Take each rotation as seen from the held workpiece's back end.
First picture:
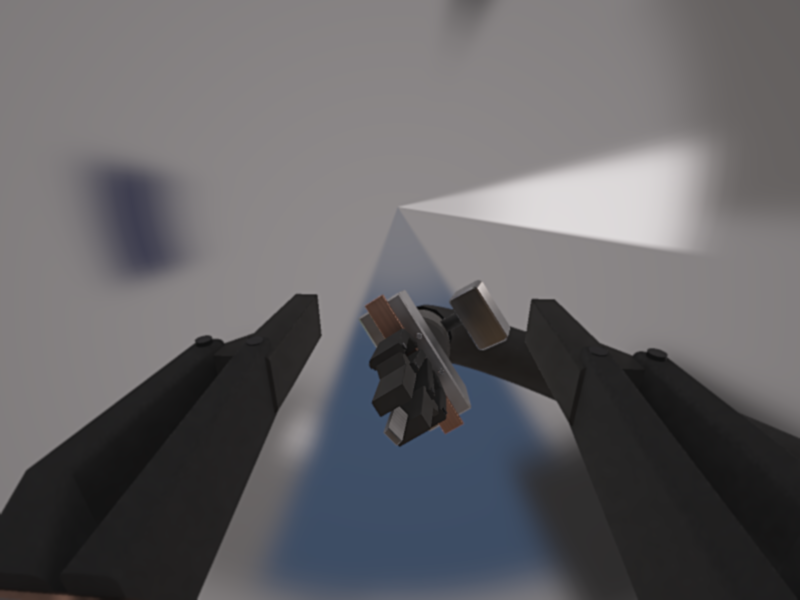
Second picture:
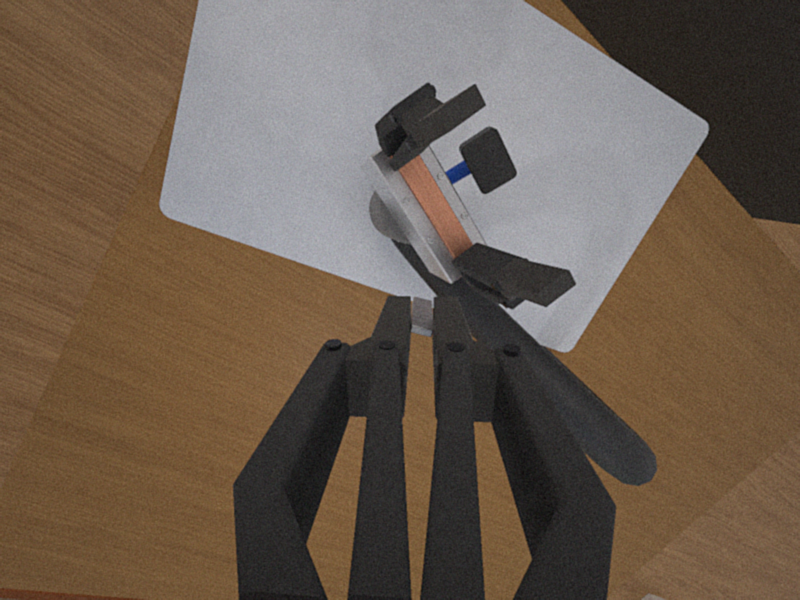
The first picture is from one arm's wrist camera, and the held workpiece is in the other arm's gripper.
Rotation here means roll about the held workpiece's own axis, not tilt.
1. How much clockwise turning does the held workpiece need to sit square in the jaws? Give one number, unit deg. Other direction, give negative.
-14
